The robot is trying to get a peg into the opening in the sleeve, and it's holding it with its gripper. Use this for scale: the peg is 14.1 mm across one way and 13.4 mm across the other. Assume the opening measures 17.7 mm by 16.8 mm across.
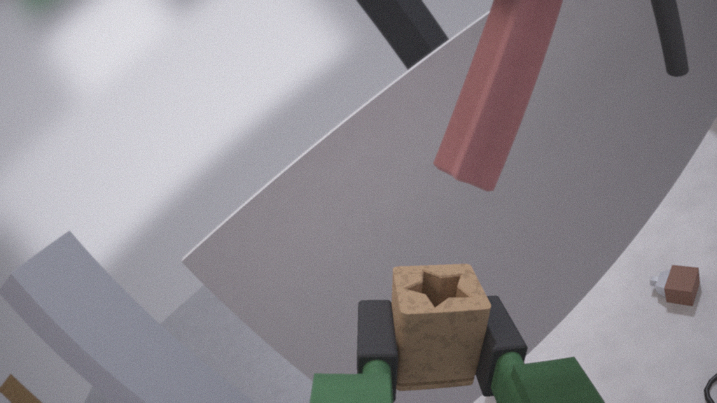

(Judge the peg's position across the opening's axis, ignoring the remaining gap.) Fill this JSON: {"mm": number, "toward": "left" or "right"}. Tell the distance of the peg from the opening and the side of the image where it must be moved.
{"mm": 3.4, "toward": "left"}
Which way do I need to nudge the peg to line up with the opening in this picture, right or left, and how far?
Left, 3.4 mm
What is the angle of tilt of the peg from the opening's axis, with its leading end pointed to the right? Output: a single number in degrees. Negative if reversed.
-18
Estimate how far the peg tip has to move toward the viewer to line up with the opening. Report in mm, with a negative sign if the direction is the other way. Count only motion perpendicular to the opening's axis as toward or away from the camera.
-10.5
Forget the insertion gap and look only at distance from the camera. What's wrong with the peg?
Too close to the camera.
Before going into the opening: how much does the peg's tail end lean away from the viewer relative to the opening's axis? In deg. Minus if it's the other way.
11
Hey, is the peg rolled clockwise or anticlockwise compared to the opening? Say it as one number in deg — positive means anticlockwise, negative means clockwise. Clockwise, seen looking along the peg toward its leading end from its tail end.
-16
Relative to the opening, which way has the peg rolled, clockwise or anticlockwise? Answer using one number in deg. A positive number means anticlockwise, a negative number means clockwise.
-16
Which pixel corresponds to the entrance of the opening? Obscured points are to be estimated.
(439, 286)
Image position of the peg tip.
(464, 179)
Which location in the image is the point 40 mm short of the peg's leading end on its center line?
(528, 6)
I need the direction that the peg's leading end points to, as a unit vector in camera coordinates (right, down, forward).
[-0.33, 0.91, 0.26]
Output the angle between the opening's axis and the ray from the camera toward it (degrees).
56°
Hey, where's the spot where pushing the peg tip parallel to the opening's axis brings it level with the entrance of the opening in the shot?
(449, 311)
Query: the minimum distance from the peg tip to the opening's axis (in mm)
11.1 mm
